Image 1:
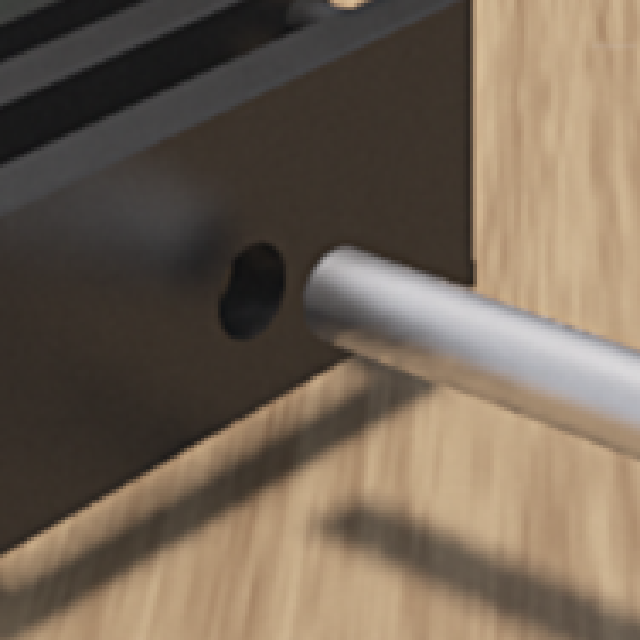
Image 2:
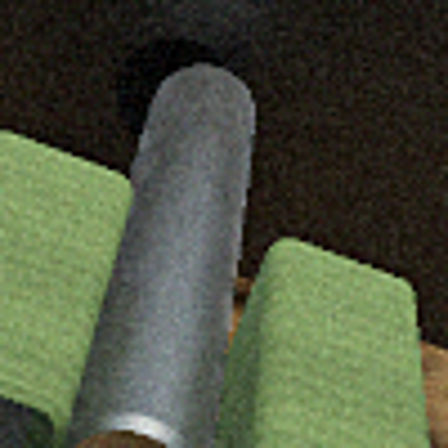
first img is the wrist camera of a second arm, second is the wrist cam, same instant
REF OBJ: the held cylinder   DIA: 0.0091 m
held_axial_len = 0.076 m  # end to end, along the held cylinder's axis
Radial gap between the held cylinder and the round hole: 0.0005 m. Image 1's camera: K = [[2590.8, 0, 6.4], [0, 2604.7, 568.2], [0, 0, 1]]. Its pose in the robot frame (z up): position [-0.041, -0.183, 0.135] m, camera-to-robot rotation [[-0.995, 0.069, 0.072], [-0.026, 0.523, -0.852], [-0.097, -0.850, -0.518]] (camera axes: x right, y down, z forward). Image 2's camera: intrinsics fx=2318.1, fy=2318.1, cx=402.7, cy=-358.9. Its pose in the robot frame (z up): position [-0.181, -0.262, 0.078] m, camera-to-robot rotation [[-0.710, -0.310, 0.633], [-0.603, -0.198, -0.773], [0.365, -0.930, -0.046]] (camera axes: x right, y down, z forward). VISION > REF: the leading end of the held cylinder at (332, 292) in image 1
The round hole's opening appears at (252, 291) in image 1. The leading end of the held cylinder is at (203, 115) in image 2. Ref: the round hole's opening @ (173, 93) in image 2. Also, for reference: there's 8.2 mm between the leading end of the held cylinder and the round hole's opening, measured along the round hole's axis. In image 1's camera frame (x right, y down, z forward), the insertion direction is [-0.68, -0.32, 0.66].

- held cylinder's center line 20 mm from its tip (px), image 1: (492, 351)
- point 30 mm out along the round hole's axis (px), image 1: (496, 376)
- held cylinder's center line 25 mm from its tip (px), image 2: (184, 204)
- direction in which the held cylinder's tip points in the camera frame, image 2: [-0.03, -0.06, 1.00]
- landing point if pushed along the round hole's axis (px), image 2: (204, 89)
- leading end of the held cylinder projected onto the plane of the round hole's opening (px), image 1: (269, 270)
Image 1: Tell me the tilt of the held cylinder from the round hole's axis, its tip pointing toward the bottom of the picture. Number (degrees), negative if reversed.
-1
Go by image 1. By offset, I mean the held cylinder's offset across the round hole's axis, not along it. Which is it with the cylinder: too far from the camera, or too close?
Too far from the camera, 1.4 mm.
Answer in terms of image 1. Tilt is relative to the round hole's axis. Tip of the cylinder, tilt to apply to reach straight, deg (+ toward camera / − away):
2°
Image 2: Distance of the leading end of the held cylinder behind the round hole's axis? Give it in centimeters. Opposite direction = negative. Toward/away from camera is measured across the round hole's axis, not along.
-0.05
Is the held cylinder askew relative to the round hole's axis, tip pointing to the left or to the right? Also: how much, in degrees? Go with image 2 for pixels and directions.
right, 2°
